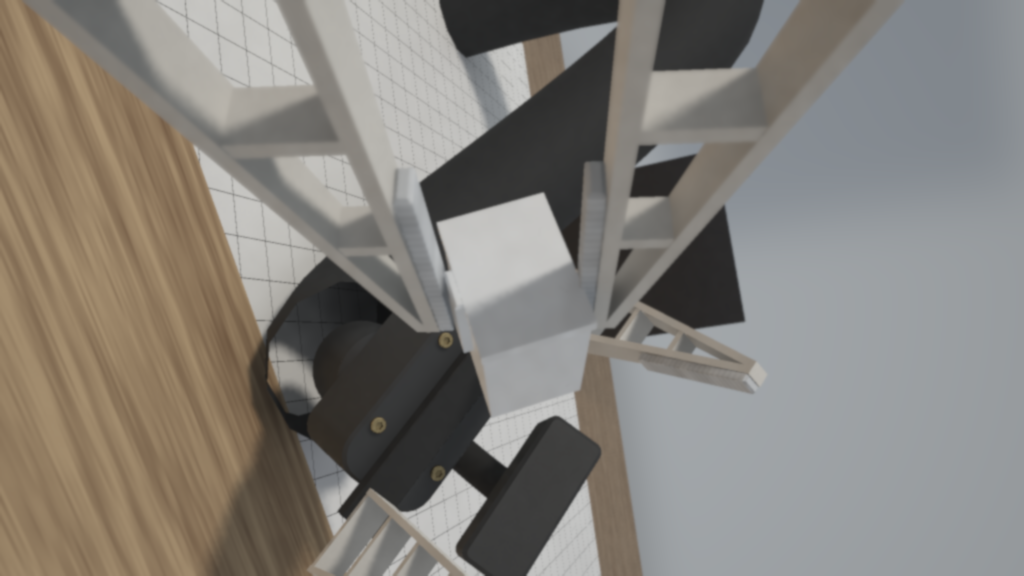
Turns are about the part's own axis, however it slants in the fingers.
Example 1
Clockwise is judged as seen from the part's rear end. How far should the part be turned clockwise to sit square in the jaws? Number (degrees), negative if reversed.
18
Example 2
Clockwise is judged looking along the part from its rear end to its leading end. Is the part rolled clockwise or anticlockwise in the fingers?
anticlockwise
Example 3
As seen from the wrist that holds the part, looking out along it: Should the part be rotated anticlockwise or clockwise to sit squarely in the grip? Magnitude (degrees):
clockwise, 18 deg
